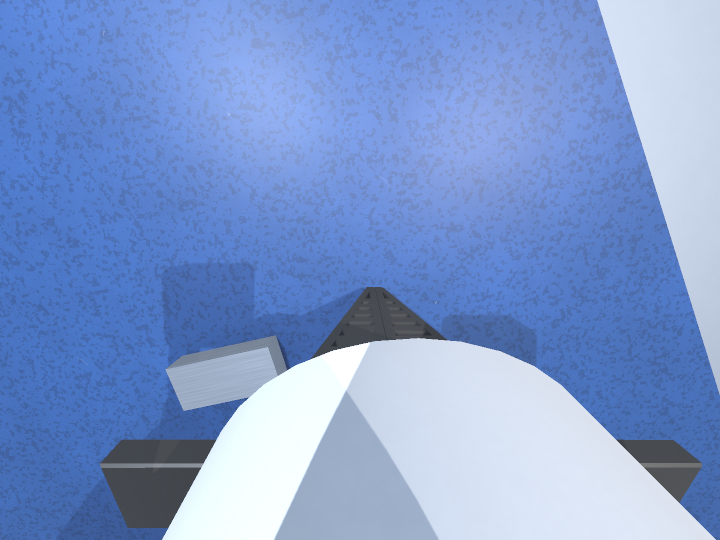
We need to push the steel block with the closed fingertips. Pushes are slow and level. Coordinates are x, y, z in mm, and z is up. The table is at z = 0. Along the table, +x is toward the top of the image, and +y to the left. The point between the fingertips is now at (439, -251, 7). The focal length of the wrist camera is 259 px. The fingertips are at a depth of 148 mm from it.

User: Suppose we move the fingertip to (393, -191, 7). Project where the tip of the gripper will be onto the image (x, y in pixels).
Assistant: (273, 373)

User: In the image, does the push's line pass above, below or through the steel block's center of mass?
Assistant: Below it

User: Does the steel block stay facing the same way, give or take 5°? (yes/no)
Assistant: no

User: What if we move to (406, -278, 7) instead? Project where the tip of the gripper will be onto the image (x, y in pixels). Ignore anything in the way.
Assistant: (418, 352)

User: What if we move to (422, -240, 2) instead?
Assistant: (355, 324)
